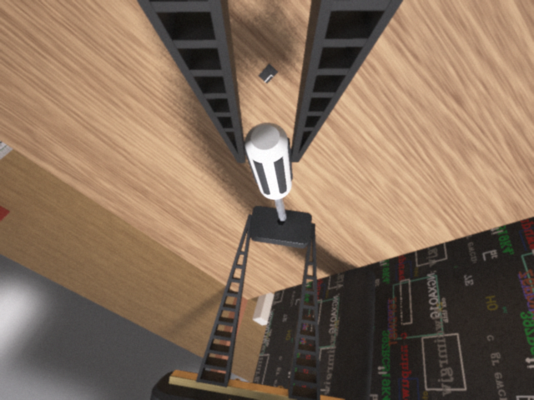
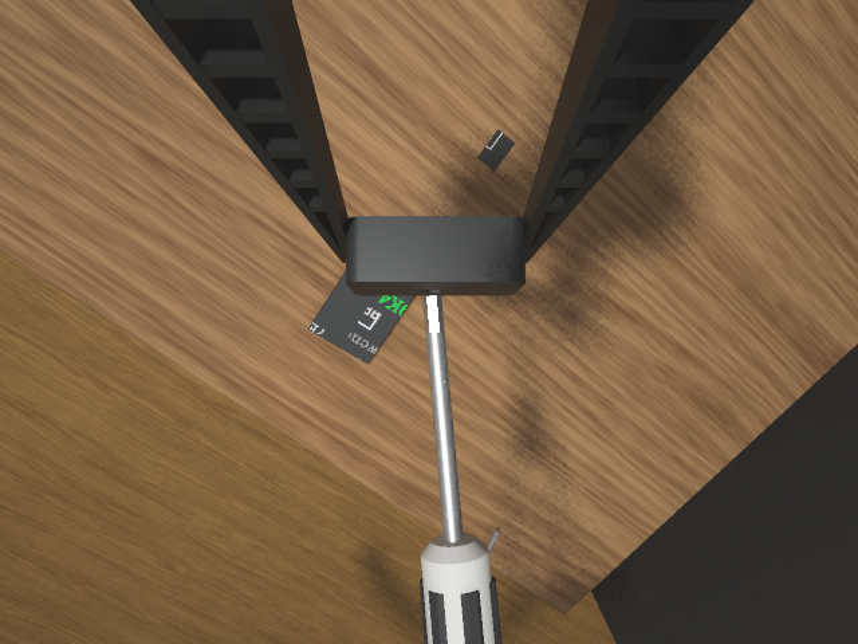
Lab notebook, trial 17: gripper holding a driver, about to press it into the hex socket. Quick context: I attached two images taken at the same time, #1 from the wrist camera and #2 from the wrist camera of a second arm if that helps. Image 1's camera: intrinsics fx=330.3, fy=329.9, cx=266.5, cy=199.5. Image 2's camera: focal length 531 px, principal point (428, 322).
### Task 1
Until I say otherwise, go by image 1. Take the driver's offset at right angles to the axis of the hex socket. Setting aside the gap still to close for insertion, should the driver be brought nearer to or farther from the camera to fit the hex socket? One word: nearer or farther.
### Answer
nearer
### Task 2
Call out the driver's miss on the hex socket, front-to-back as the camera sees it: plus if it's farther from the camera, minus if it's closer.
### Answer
+2.5 mm
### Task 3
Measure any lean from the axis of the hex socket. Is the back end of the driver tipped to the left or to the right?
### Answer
left
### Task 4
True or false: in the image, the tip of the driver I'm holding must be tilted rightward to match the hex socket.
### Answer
False
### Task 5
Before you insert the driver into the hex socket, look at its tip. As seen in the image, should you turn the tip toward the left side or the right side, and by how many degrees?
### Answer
The left side, 5 degrees
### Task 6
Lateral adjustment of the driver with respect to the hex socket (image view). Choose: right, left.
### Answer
Left
